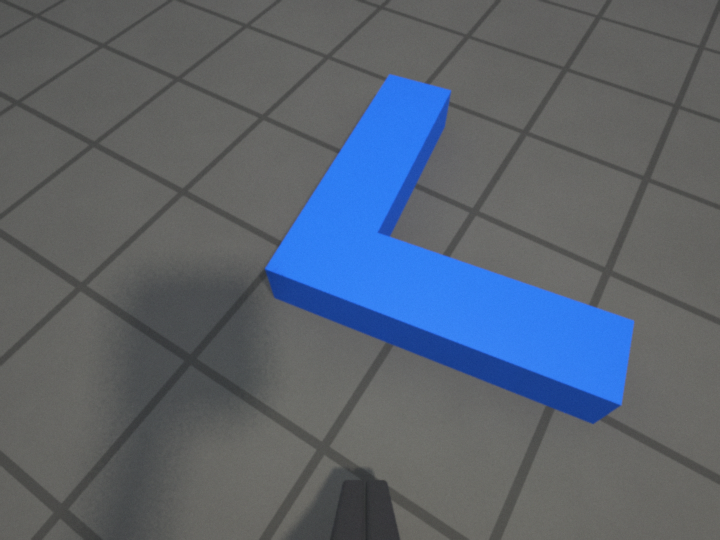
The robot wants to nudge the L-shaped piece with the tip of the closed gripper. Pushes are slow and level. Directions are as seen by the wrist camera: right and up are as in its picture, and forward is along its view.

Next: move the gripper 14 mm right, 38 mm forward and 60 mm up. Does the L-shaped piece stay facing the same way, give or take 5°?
Yes
